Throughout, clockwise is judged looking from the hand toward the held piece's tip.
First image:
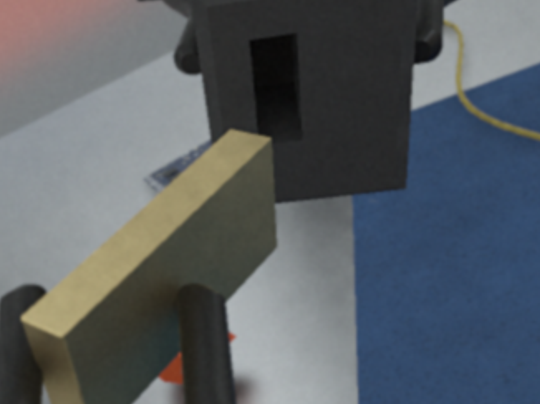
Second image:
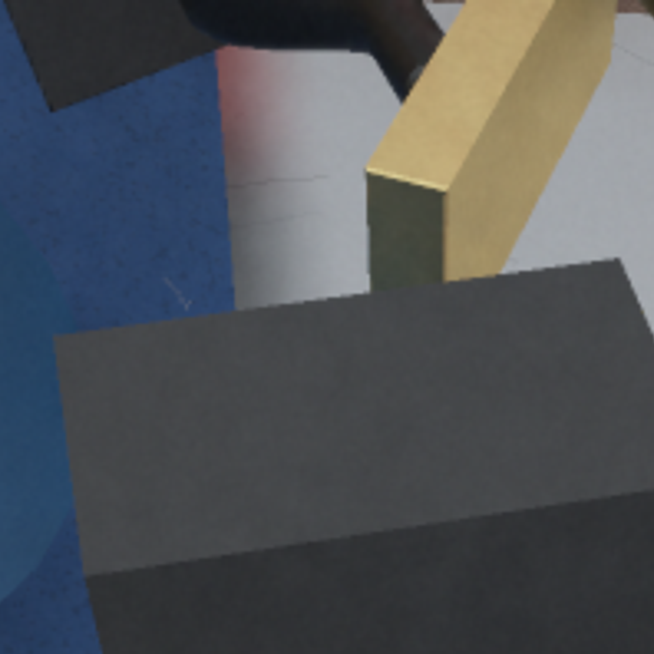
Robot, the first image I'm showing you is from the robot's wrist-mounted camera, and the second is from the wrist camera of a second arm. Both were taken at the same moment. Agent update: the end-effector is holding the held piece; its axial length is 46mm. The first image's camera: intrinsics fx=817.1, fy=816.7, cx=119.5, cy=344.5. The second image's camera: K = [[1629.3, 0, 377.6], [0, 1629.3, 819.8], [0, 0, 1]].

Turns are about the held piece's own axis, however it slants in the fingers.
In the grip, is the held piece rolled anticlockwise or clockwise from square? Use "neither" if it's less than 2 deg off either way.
anticlockwise
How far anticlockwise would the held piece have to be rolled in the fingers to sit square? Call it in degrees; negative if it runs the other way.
-13.0
